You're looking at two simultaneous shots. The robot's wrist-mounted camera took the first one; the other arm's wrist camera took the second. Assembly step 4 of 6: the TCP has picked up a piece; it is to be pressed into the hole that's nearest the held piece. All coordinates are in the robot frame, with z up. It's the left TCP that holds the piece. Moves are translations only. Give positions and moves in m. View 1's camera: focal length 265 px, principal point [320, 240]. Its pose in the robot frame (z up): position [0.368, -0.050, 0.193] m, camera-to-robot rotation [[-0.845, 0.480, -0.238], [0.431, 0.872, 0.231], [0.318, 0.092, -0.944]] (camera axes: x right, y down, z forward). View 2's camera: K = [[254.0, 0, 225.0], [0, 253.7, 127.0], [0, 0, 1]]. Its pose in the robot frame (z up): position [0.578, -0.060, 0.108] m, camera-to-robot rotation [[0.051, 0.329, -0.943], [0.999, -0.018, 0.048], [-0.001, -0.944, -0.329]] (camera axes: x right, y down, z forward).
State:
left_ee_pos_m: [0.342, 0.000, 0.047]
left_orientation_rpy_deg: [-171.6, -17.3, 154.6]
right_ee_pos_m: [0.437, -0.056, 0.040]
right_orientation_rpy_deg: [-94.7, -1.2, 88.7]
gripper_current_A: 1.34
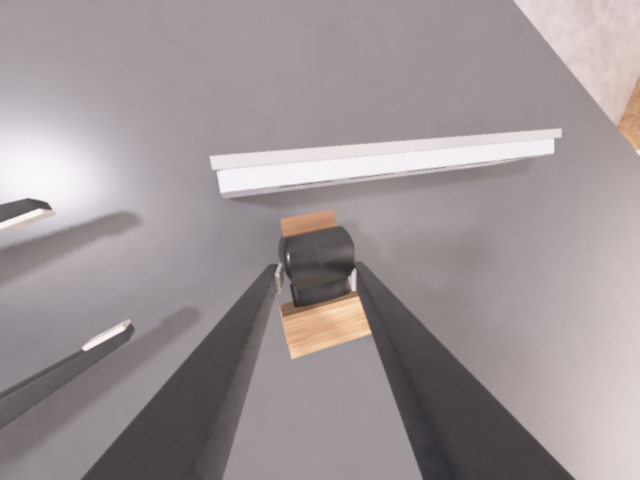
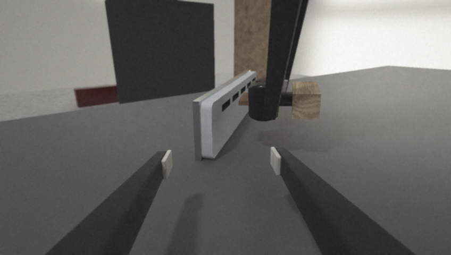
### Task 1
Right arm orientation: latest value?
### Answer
[-94.7, -1.2, 88.7]

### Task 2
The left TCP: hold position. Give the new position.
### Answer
[0.342, 0.000, 0.047]
